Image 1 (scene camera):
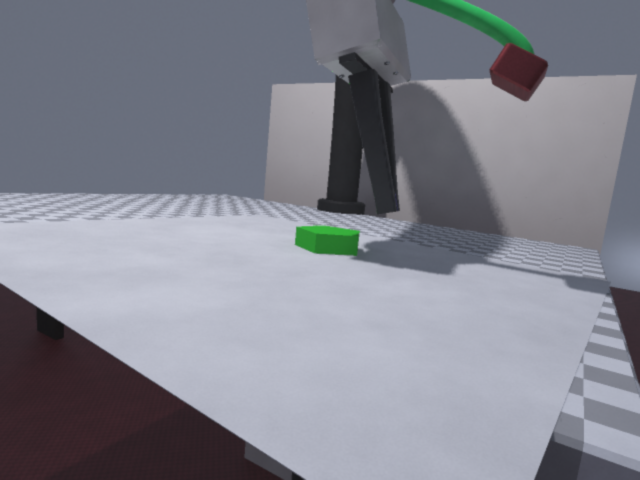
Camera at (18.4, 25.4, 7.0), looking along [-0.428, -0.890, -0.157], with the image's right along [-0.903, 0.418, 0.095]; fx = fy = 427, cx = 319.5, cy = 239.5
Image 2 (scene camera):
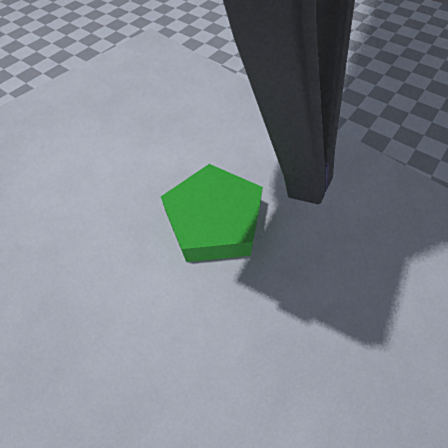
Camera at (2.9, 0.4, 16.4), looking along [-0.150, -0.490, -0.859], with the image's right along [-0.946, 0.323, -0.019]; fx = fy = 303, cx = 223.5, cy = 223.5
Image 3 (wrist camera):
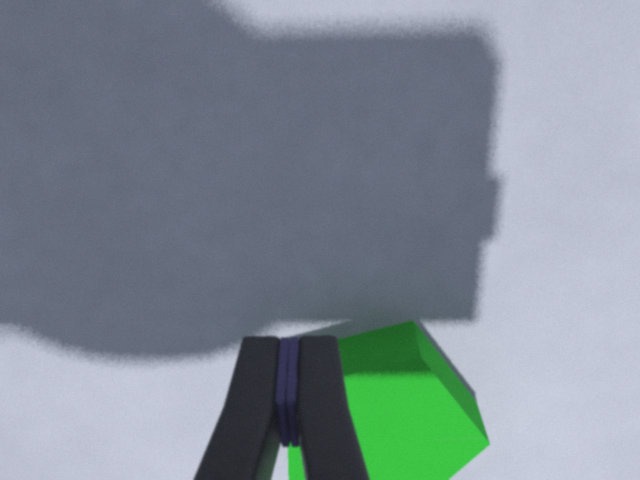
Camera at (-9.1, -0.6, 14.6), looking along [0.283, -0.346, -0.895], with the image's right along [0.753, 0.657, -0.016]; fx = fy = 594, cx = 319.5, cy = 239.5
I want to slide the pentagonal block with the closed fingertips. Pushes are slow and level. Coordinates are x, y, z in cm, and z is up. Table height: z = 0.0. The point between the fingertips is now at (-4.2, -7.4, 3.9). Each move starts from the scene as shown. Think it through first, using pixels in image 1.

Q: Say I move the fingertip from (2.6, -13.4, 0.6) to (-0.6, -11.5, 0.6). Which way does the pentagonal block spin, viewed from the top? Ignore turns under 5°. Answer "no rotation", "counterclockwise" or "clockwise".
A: Center of mass: (330, 239)
Path: (293, 234) to (330, 238)
Looking along the push, its line passes 2.4 cm left of the center of mass.
Pushing on the left turns it clockwise.
Answer: clockwise

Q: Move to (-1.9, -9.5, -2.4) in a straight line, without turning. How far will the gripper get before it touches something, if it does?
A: Path of the gripper's tip: (388, 212) to (348, 273)
Height above the table: 3.9 cm to -2.4 cm
After 2.8 cm, a finger hits the pentagonal block at (359, 232).
Answer: About 2.8 cm

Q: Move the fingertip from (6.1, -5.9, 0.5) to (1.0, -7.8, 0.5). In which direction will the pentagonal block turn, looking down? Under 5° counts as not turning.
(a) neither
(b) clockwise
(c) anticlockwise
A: Center of mass: (330, 239)
Path: (286, 250) to (333, 246)
Looking along the push, its line passes 1.3 cm right of the center of mass.
Pushing on the right turns it counterclockwise.
Answer: c

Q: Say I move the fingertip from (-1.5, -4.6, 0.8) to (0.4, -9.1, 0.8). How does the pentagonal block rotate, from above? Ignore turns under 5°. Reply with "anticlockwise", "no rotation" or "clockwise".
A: Center of mass: (330, 239)
Path: (376, 251) to (332, 240)
The line of the push goes through the center of mass.
That leaves almost no lever to turn it.
Answer: no rotation
